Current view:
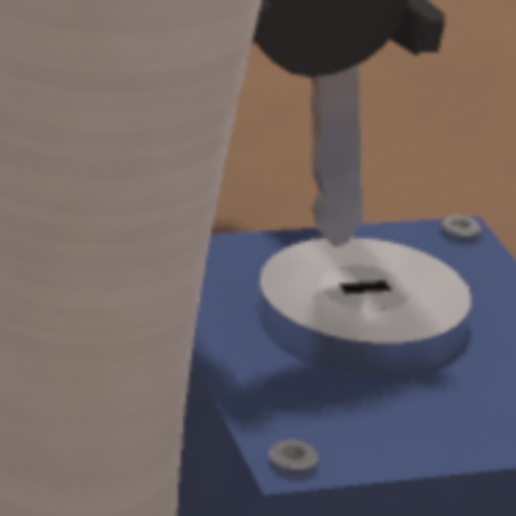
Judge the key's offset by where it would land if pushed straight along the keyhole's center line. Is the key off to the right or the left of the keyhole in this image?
The left
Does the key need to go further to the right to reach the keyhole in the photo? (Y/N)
Y
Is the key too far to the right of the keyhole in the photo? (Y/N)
N
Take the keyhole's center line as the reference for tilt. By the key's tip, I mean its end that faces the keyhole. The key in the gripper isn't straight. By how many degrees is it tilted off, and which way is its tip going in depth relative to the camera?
8.1°, tip away from the camera
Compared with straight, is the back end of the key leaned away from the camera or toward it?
Toward the camera
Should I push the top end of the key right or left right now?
Right
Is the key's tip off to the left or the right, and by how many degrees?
The right, 6.4°
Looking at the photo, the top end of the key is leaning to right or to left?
left
